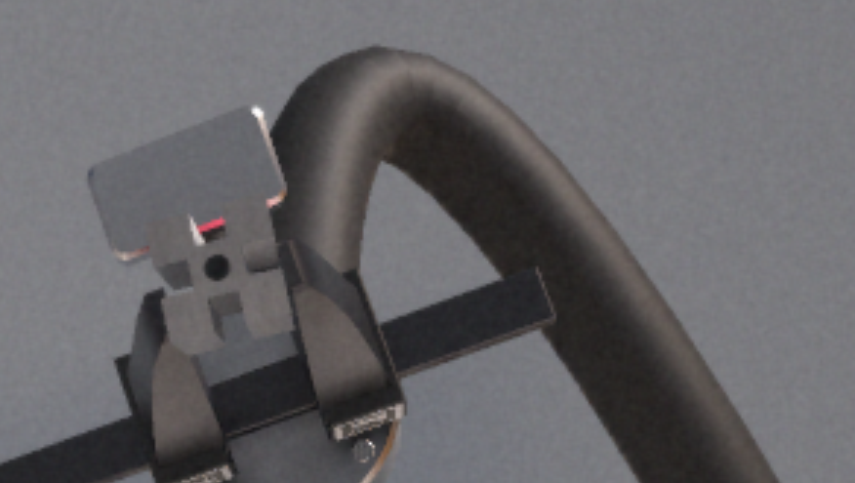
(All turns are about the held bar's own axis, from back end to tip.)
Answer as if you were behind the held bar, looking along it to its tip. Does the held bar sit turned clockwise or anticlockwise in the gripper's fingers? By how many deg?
7 degrees anticlockwise
